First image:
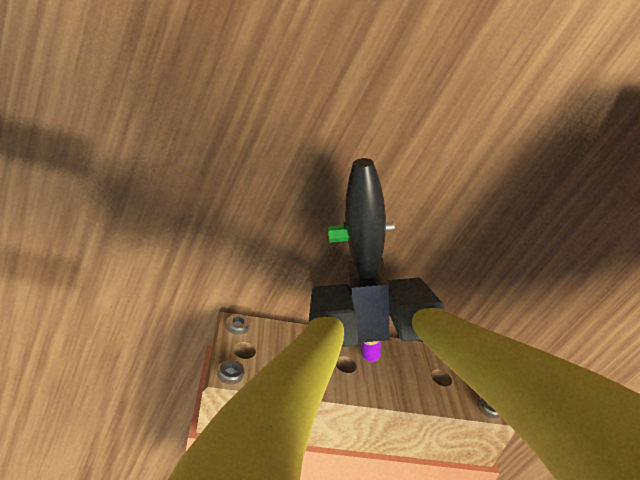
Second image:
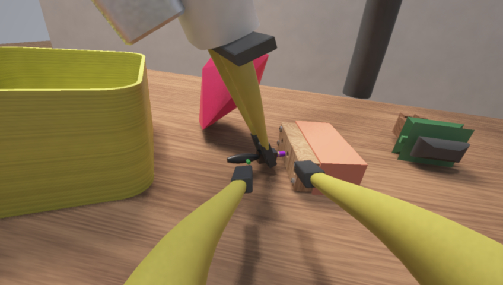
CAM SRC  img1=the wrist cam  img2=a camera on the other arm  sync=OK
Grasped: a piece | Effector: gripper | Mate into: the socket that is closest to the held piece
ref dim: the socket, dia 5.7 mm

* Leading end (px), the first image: x=371, y=356
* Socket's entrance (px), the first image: x=345, y=364
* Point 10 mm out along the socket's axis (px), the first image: x=356, y=336
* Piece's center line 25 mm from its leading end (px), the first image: x=368, y=281
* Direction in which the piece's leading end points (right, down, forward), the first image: [0.09, 0.82, 0.56]
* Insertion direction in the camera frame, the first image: [-0.22, 0.83, 0.52]
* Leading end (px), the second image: x=284, y=153
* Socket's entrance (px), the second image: x=287, y=154
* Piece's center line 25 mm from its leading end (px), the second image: x=260, y=156
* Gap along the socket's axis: 0.8 mm
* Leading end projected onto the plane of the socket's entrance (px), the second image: x=285, y=153
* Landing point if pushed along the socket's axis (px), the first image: x=370, y=358
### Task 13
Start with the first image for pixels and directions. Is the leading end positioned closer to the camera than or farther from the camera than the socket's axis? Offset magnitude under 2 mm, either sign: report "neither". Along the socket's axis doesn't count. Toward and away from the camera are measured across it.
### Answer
Farther
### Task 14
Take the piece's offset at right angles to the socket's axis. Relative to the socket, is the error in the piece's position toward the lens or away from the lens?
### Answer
Away from the lens
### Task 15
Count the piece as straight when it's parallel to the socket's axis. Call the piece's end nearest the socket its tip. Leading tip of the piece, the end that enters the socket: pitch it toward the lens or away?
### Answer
Toward the lens
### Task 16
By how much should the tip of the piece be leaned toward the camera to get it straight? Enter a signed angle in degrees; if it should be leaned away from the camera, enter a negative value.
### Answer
8°
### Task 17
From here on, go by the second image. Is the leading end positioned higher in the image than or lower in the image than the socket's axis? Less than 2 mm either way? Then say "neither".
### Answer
neither
